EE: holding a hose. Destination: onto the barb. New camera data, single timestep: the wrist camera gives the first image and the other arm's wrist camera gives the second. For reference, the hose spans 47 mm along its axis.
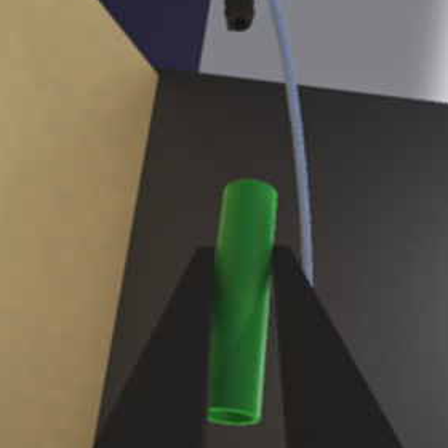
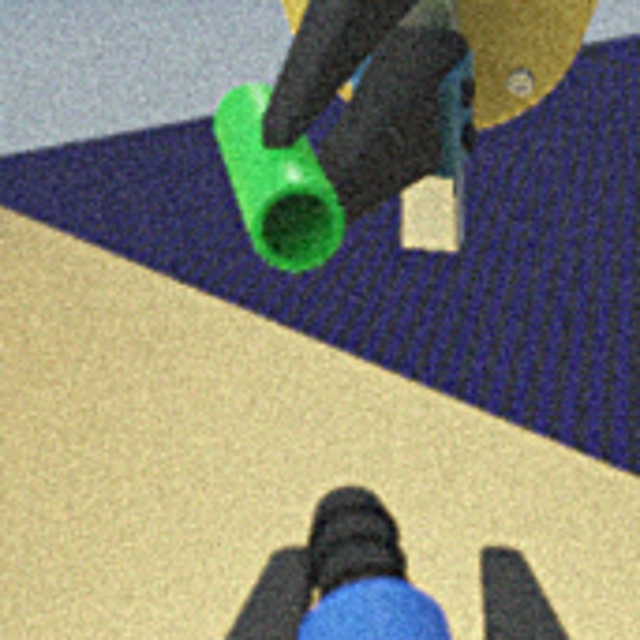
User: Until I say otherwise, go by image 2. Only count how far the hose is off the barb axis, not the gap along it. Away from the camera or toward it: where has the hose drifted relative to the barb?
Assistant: Toward it

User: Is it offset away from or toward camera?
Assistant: Toward

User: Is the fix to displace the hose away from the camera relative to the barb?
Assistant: Yes

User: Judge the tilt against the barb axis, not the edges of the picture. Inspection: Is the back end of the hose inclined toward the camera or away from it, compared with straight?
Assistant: The back end is inclined 6° away from the camera.

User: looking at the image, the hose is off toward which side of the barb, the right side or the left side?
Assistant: the right side

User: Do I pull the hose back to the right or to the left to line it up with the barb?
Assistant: left

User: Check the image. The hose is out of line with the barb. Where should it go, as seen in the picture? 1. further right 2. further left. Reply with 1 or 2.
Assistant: 2

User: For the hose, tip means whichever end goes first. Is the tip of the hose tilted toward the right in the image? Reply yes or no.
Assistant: yes

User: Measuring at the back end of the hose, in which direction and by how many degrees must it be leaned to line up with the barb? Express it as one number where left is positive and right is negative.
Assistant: -4°

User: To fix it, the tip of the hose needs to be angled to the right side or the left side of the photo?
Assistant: It needs to be angled to the left side.
